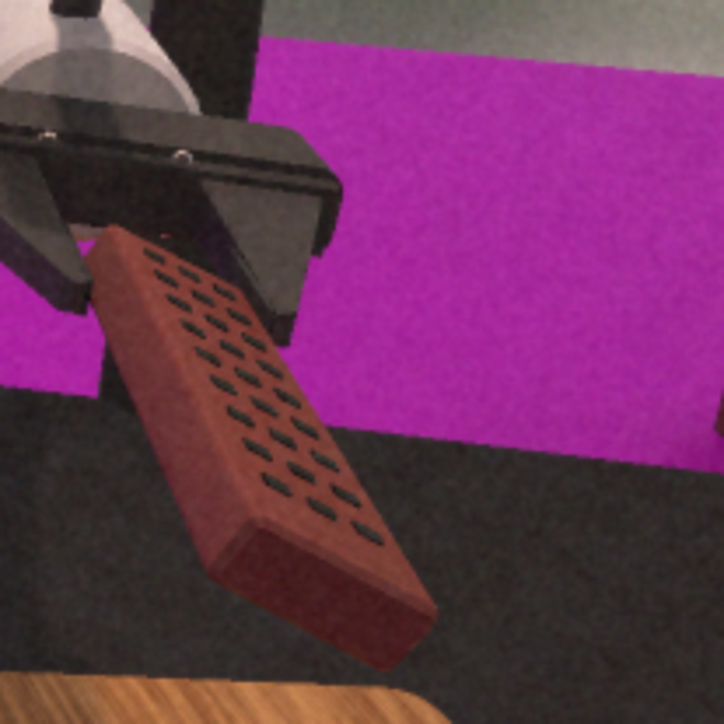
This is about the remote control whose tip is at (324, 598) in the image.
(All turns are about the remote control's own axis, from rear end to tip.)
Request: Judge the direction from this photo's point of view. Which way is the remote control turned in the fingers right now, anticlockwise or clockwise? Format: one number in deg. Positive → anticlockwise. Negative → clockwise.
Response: -21
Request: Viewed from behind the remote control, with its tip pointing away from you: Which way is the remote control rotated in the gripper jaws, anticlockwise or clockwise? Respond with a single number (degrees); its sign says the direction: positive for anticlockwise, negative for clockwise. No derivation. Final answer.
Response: 21
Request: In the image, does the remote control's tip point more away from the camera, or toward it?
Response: Toward
